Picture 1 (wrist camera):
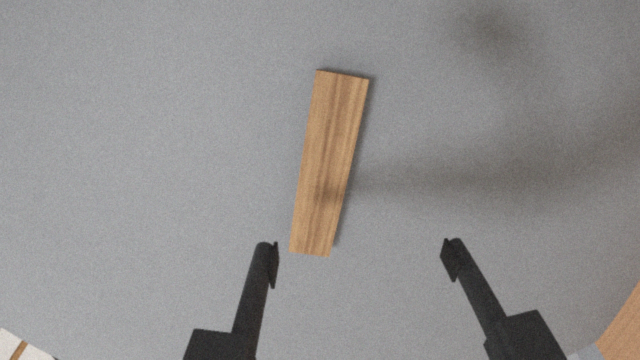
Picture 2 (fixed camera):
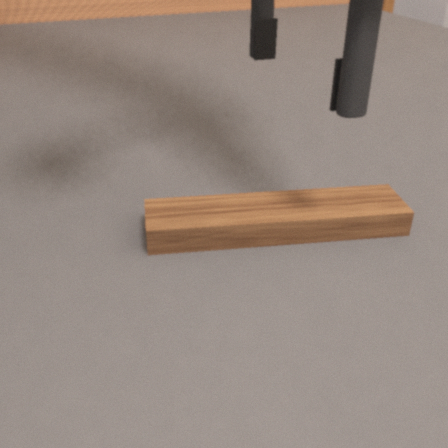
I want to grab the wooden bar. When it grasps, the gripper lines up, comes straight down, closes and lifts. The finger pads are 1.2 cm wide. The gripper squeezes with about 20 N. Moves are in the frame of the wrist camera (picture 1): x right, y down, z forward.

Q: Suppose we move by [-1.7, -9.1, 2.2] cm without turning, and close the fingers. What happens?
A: It's held firmly, and lifts cleanly.

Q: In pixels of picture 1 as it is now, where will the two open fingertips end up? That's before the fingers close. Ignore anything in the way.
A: [256, 81] and [396, 81]

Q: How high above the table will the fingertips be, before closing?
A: 0.7 cm

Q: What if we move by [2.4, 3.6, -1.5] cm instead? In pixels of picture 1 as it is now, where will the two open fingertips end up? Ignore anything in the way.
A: [329, 332] and [486, 316]

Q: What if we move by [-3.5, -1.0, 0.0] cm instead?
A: [210, 228] and [376, 230]

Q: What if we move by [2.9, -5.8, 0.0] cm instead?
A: [340, 129] and [490, 135]

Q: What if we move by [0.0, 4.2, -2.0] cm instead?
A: [276, 347] and [448, 338]

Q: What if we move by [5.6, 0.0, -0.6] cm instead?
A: [398, 252] and [532, 241]

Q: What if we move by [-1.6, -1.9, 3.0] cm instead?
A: [258, 206] and [397, 205]
